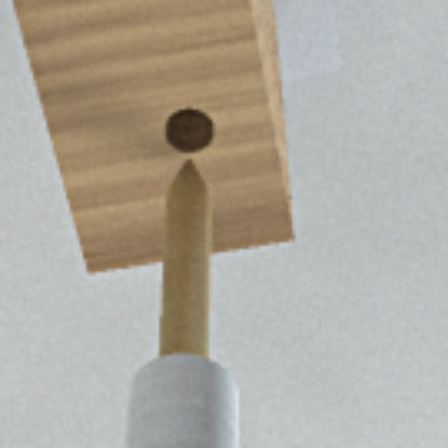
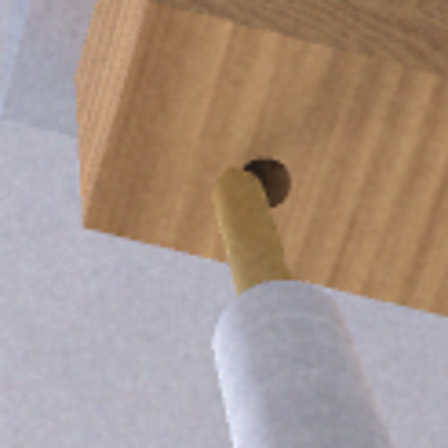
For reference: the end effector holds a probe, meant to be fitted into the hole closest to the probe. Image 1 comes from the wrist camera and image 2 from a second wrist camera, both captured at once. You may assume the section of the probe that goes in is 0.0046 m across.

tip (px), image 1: [189, 161]
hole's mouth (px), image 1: [189, 130]
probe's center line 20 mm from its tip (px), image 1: [186, 272]
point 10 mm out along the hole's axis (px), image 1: [189, 182]
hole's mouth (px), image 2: [263, 184]
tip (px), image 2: [230, 169]
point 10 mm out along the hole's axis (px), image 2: [276, 223]
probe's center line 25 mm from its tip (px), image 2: [260, 269]
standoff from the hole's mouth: 0.2 mm
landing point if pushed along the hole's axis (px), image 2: [230, 168]
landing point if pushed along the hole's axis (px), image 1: [189, 160]
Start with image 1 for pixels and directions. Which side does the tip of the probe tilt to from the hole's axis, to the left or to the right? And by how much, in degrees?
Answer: right, 1.1°
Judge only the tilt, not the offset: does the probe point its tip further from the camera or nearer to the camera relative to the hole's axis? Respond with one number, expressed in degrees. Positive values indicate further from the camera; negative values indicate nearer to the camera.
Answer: -0.6
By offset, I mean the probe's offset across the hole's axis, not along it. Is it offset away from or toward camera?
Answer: Away
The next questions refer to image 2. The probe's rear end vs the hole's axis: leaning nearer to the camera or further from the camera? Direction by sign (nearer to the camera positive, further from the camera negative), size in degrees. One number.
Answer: 1.2
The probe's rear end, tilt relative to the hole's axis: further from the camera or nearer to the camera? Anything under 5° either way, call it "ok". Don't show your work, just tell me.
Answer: ok
